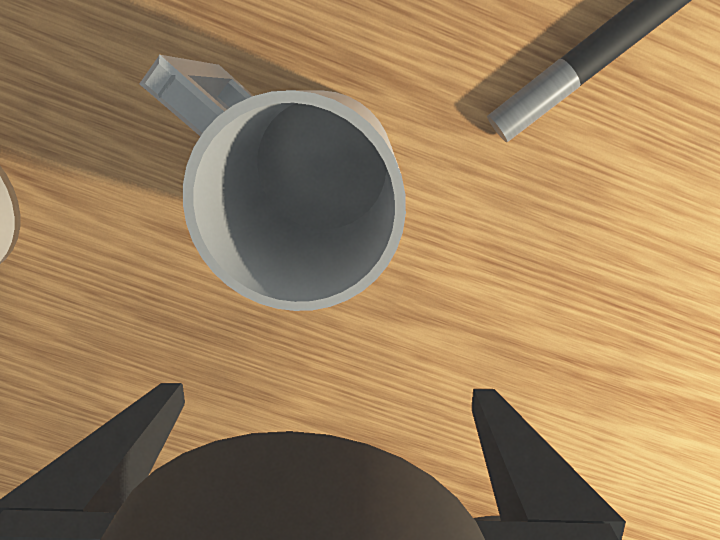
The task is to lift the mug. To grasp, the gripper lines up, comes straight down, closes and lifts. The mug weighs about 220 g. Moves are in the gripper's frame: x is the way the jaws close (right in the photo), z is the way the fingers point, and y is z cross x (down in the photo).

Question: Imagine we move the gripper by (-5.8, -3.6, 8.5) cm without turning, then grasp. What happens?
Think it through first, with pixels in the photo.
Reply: Open fingertips: (103, 185) and (287, 187)
Their height above the table: 6.9 cm
Way in: clear.
The fingers overlap it by 3.2 cm from their tips.
Width at the pads: 0.6 cm
Once gripped, the pads press on it about 5° from head-on.
Weight: about 220 g
Center of mass: (301, 170), 3.0 cm horizontally from the middle of where it's gripped
The pads can hold that.
Answer: It's held firmly, and lifts cleanly.

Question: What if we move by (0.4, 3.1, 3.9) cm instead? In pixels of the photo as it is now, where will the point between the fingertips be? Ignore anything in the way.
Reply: (349, 406)

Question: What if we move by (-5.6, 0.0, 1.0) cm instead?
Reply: (123, 370)
